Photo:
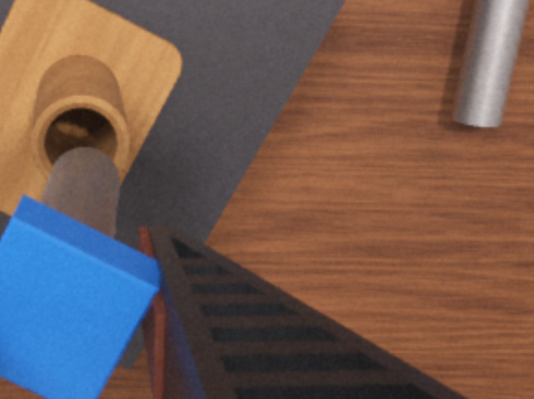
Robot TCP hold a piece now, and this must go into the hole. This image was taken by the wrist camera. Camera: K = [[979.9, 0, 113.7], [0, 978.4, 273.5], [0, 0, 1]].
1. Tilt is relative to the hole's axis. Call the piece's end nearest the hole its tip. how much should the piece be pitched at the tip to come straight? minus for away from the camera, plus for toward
+3.6°
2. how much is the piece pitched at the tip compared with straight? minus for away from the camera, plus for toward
-3.6°
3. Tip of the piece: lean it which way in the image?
Left
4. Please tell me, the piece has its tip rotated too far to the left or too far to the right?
Too far to the right.
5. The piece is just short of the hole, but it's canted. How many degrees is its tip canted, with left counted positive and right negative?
-4.1°
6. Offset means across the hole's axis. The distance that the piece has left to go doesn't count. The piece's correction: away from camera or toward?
Toward the camera.
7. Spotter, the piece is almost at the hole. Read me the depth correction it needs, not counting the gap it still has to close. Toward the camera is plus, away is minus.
+4.2 mm
